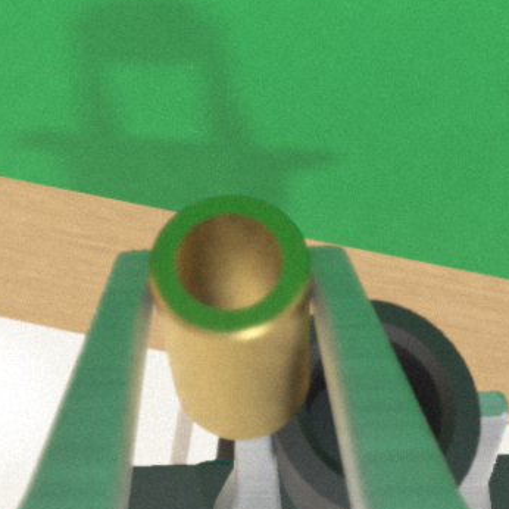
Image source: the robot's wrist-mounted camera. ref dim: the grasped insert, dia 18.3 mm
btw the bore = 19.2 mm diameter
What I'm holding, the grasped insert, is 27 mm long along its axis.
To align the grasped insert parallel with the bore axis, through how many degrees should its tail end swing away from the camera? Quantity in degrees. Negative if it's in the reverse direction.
-6

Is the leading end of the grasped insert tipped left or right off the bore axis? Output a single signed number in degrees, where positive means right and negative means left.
0
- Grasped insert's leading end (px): (240, 368)
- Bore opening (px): (373, 399)
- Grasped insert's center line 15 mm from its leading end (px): (234, 311)
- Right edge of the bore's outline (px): (443, 405)
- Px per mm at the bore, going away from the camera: 7.5
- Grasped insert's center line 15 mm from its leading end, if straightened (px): (233, 325)
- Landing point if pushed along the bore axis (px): (245, 397)
